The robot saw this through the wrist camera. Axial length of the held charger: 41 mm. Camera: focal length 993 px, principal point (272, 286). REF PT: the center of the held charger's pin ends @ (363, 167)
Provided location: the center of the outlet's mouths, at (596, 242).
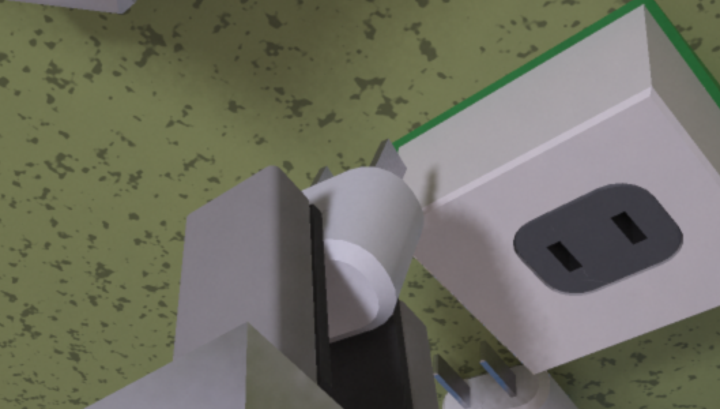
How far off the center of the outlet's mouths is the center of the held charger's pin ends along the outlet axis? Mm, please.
2.8 mm
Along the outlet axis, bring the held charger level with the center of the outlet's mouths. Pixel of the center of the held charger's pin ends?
(365, 157)
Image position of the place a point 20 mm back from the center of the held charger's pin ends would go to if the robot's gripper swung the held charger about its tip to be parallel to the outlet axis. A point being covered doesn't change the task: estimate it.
(346, 247)
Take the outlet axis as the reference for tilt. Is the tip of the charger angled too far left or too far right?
Too far right
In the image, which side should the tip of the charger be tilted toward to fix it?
Left
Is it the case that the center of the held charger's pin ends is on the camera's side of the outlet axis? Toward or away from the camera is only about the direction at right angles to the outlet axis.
Yes
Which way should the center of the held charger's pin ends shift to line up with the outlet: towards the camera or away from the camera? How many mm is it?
Away, 16.2 mm
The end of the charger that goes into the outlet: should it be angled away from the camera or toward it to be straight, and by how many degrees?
Toward the camera, 9°
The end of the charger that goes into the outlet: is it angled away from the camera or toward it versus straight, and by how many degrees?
Away from the camera, 9°
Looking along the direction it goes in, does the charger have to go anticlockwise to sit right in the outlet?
Yes
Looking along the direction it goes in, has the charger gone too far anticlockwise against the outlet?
No
